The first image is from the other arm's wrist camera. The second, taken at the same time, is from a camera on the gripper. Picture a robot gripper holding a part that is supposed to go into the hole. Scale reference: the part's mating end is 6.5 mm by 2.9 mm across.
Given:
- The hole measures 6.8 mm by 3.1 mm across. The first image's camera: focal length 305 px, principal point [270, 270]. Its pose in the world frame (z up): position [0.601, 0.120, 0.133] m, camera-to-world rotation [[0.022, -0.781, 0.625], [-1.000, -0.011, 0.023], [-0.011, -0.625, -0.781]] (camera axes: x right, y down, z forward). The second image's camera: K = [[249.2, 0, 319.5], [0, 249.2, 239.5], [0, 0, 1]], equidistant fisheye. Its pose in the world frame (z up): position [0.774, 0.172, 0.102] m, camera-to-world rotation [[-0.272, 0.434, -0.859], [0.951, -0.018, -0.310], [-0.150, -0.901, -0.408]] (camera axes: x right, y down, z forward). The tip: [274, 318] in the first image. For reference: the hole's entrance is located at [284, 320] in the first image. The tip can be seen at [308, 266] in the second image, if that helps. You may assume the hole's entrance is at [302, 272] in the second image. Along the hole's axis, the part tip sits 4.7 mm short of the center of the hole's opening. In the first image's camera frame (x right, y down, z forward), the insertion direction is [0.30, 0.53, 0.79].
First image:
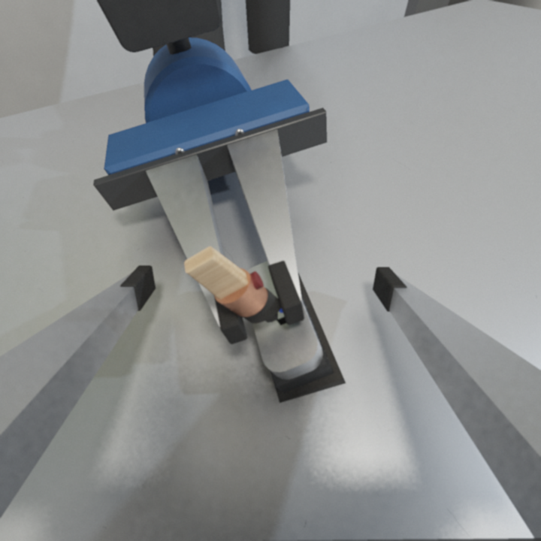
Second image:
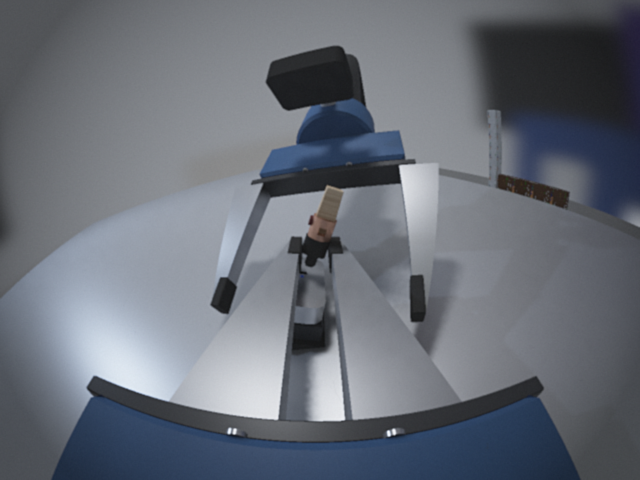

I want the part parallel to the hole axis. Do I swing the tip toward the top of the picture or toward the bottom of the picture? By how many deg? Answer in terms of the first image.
down, 3°
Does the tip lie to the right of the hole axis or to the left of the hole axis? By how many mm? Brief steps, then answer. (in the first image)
Tip at [274, 318], hole at [284, 320]
Gap along the axis ≈ 4.7 mm
Pushed straight in, it lands at [277, 323]
Its miss has a component of 7.1 px left
Scale that way ≈ 2.46 px/mm
Offset = 7.1 / 2.46 = 2.9 mm
Answer: left, 2.9 mm
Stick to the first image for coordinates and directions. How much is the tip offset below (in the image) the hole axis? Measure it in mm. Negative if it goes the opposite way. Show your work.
Tip at [274, 318], hole at [284, 320]
Gap along the axis ≈ 4.7 mm
Pushed straight in, it lands at [277, 323]
Its miss has a component of 2.8 px toward the bottom of the picture
Scale that way ≈ 2.34 px/mm
Offset = 2.8 / 2.34 = 1.2 mm
Answer: 1.2
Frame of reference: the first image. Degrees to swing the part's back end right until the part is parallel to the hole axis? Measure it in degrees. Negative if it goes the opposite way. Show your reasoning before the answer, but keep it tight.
Tip at [274, 318]
30 mm back along its center line: [233, 286]
If it were straight, that would be at [246, 279]
The difference has a component of 13.2 px left
At about 3.08 px/mm, that's 13.2 / 3.08 = 4.3 mm
Its back end leans asin(4.3 / 30) = 8° that way, so its tip points right
Answer: 8
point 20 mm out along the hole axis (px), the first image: [269, 296]
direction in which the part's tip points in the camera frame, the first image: [0.43, 0.45, 0.78]
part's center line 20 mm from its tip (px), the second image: [319, 235]
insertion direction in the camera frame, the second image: [-0.15, 0.90, 0.40]
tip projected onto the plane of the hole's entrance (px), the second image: [307, 273]
